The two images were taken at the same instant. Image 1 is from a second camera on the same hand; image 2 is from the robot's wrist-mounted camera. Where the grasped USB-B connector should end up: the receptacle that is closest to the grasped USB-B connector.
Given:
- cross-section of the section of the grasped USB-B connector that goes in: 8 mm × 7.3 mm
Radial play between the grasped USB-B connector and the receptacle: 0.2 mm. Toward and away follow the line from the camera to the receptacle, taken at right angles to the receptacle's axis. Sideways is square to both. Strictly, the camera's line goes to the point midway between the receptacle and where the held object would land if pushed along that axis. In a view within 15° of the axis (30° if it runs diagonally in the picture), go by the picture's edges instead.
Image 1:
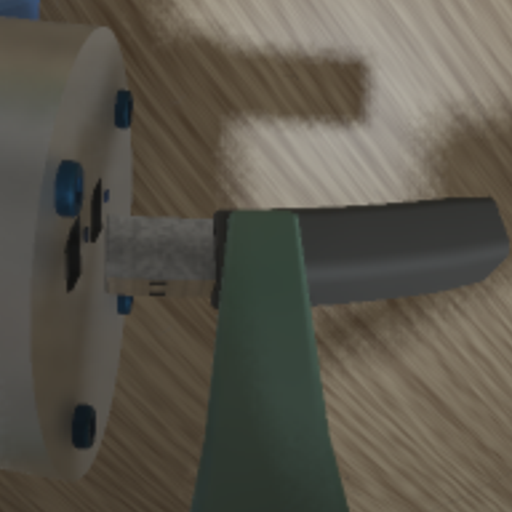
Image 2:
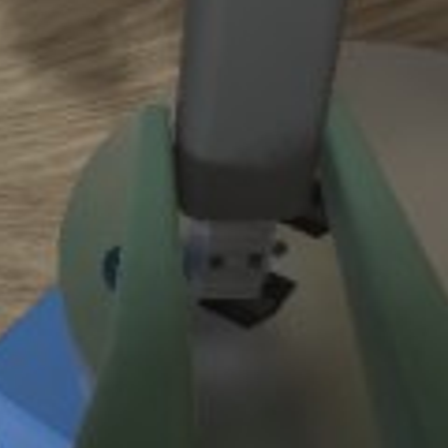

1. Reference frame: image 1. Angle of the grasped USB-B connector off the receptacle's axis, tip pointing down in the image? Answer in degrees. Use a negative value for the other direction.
3
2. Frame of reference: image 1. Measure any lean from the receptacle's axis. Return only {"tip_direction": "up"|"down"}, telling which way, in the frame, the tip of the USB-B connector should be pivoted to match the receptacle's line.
{"tip_direction": "up"}
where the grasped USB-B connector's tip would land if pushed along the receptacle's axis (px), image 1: (70, 252)
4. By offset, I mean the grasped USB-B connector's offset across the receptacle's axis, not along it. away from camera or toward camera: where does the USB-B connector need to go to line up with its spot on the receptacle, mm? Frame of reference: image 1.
away from camera, 1.8 mm
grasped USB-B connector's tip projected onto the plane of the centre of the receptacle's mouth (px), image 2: (225, 295)
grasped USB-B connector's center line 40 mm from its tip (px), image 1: (441, 246)
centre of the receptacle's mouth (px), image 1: (73, 257)
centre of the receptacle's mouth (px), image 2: (243, 291)
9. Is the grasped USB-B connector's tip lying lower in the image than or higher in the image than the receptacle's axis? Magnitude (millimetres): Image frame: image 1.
higher, 0.5 mm
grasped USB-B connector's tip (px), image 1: (106, 257)
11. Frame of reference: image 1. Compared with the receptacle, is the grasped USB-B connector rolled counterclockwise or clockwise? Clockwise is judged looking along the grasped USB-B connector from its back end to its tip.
counterclockwise
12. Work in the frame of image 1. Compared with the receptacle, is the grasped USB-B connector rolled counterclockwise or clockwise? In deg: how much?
counterclockwise, 39 degrees
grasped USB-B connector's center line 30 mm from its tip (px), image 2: (260, 23)
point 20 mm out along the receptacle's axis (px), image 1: (248, 270)
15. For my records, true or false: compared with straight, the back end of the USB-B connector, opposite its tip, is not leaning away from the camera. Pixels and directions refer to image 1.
False
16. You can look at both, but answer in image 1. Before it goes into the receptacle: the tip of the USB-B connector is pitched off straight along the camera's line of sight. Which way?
Toward the lens
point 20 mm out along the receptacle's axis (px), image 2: (245, 164)
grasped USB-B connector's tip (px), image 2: (225, 272)
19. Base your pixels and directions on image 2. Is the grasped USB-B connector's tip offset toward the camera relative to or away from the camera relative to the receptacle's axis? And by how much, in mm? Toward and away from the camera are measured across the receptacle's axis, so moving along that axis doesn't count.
toward, 0.5 mm
